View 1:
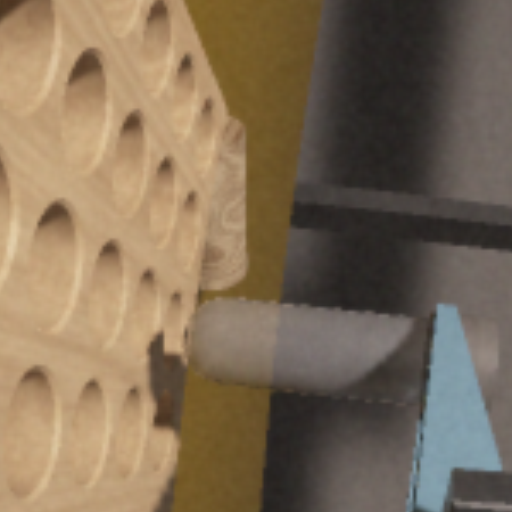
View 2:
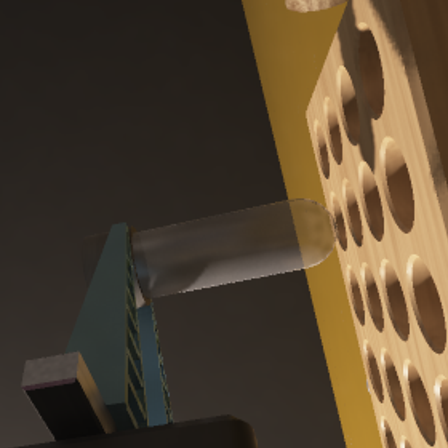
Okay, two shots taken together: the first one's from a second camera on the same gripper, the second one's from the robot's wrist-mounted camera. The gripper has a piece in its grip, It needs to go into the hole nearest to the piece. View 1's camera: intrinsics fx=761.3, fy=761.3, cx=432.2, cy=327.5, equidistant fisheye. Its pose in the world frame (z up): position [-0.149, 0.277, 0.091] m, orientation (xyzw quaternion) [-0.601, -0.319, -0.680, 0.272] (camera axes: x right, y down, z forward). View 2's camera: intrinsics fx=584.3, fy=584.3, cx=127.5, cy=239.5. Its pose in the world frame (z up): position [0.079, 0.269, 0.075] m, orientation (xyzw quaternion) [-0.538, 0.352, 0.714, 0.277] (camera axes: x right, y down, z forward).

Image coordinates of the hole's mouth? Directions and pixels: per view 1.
[146, 315]
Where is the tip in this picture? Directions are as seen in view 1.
[184, 336]
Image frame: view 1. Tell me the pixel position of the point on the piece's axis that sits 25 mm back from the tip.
[288, 348]
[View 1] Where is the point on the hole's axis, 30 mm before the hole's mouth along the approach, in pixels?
[265, 328]
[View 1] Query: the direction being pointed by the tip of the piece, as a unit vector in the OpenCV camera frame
[-0.99, -0.11, -0.07]
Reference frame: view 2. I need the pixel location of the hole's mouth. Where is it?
[370, 201]
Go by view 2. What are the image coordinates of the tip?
[335, 226]
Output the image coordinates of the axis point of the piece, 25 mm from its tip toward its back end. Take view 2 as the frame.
[247, 244]
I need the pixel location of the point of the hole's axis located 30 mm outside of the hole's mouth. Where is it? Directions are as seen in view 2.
[266, 223]
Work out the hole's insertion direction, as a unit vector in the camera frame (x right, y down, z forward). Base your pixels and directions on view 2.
[0.96, -0.21, -0.17]
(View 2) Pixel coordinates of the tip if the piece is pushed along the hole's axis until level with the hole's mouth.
[378, 217]
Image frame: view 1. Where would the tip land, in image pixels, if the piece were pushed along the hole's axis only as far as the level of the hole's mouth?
[138, 331]
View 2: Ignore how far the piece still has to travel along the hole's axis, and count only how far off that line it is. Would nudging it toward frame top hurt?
No
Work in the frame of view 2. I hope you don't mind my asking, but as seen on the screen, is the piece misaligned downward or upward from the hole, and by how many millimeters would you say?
Downward, 4.9 mm
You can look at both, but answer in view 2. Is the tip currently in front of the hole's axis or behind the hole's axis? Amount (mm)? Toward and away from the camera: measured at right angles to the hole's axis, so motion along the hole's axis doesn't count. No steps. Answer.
in front, 4.9 mm
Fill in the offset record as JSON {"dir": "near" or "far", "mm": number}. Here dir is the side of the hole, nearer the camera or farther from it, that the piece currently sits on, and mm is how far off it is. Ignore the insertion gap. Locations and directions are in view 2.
{"dir": "near", "mm": 4.9}
